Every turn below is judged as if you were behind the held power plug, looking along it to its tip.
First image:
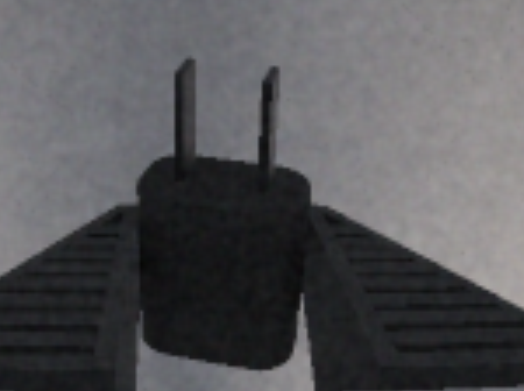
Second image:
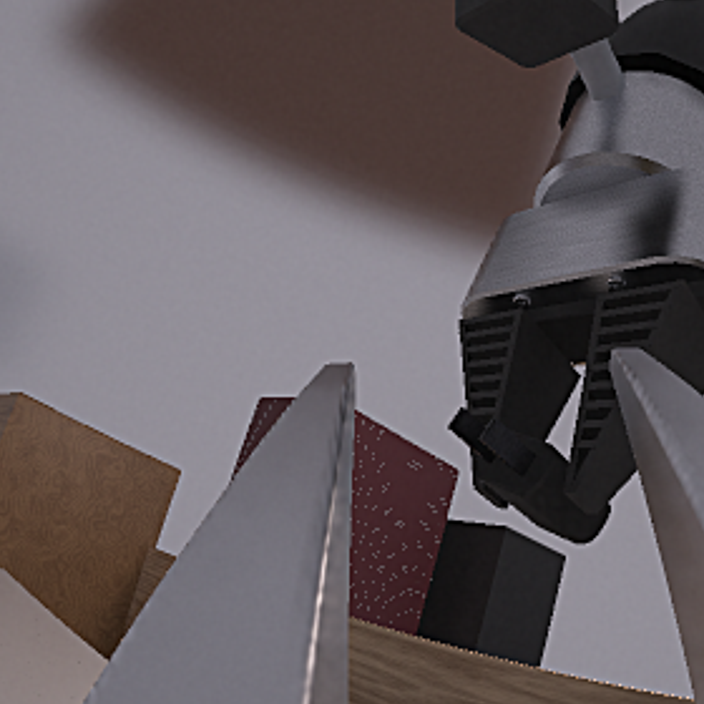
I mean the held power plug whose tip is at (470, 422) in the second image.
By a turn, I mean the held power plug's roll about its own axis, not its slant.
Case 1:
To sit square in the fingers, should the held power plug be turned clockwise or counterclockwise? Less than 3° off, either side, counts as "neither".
clockwise
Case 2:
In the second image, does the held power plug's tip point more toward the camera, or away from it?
toward
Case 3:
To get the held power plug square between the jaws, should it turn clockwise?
yes
